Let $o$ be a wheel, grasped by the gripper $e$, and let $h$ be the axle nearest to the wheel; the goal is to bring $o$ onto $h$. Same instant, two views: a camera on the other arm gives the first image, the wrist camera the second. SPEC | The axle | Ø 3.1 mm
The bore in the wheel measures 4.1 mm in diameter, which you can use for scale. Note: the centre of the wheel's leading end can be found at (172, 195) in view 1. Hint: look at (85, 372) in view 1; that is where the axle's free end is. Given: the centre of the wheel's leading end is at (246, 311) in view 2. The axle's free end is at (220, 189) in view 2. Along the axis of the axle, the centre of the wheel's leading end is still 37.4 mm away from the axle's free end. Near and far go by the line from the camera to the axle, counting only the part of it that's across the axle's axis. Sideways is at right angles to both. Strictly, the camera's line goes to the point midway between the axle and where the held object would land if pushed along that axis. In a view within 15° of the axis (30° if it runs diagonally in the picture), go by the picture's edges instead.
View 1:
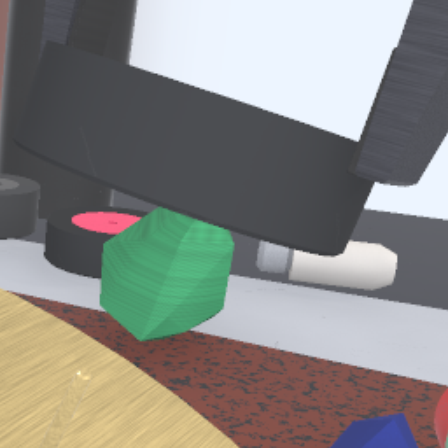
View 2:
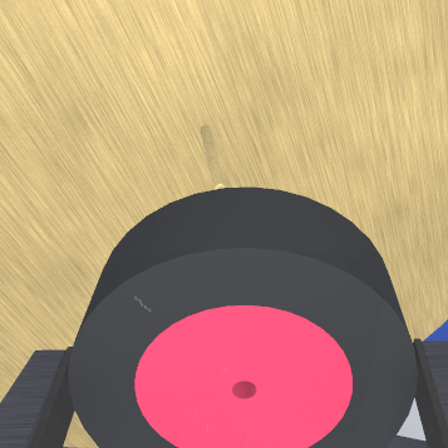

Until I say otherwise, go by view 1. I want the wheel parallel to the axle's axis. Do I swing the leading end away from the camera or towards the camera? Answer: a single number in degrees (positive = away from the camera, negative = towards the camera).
16
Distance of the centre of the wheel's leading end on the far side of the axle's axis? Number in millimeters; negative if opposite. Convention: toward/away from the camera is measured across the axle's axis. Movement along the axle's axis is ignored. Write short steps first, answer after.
View 1: leading end at (172, 195), axle at (85, 372)
View 2: leading end at (246, 311), axle at (220, 189)
Let g be the gap along the axis, d the offset away from view 1's camera, and s the offset to the right in view 1
s ≈ -0.2 mm
In view 1 it looks 33.4 mm out along the axis: 0.87 g + 0.49 d = 33.4
In view 2 it looks 24.1 mm out along the axis: 0.67 g - 0.67 d - 0.31 s = 24.1
Solving: g = 37.5 mm, d = 1.6 mm
Answer: 1.6
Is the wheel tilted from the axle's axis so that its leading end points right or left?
Right
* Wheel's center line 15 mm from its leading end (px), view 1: (205, 110)
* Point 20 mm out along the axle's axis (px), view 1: (129, 284)
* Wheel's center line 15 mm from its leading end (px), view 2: (244, 376)
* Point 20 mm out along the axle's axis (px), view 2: (235, 248)
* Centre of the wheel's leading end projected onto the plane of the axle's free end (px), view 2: (215, 186)
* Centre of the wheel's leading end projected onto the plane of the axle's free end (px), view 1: (86, 368)
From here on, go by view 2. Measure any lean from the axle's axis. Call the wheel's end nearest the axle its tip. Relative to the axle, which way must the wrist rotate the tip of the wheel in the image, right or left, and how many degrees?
Left, 11 degrees
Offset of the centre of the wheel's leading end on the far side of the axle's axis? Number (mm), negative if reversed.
-1.5
